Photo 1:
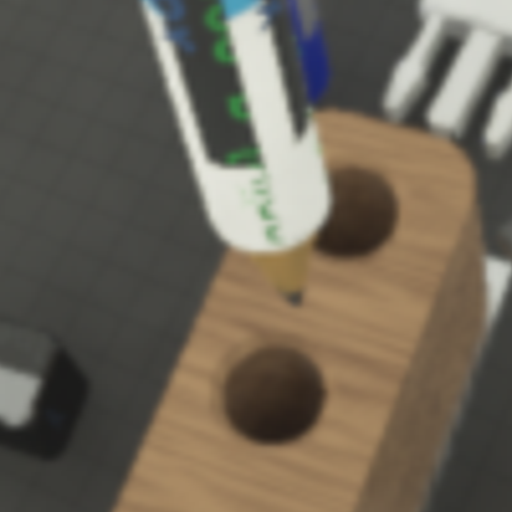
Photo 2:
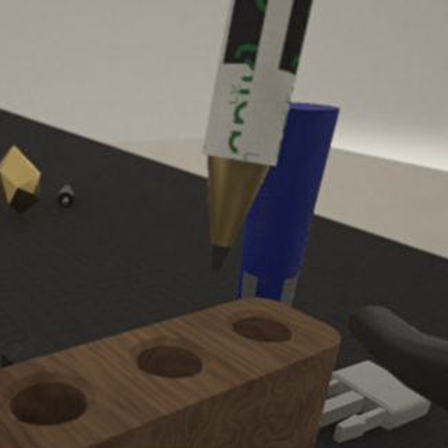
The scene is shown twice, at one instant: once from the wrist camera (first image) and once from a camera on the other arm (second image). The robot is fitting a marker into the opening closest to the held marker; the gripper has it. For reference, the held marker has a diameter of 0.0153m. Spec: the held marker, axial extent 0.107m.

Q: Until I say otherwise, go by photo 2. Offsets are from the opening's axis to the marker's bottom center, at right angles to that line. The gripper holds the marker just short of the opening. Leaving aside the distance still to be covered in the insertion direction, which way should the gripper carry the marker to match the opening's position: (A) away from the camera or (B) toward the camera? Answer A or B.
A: B
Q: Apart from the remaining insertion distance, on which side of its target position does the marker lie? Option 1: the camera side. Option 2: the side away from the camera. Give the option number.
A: 2
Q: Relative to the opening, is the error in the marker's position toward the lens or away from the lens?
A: Away from the lens
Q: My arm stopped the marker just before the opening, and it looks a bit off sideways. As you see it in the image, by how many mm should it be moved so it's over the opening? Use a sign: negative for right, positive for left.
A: +8 mm
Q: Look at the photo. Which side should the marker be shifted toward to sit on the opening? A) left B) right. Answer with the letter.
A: A
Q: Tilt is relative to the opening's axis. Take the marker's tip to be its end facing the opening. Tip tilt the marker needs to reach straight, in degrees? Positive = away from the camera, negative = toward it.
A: +9°
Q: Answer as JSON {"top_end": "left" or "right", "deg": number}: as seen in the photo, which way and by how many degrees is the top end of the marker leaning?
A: {"top_end": "right", "deg": 5}
